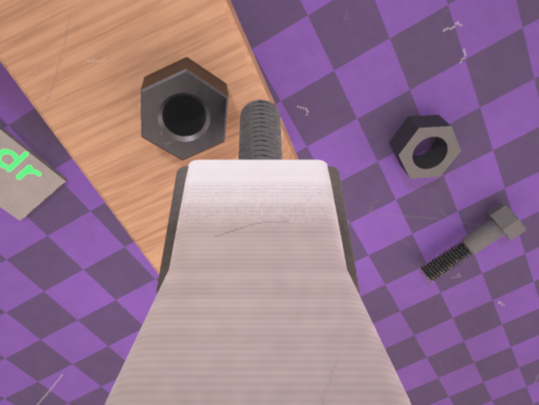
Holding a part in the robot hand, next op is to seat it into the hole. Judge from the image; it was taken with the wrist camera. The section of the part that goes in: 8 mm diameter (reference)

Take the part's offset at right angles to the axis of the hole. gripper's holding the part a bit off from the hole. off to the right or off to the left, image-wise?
to the right

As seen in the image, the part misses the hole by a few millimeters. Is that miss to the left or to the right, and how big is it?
To the right, 15 mm

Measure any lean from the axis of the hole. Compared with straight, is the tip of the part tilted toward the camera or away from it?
The tip is tilted 13° toward the camera.

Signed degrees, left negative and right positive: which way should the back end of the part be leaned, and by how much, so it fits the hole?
+7°

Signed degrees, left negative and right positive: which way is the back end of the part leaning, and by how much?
-7°

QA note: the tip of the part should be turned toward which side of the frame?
Left
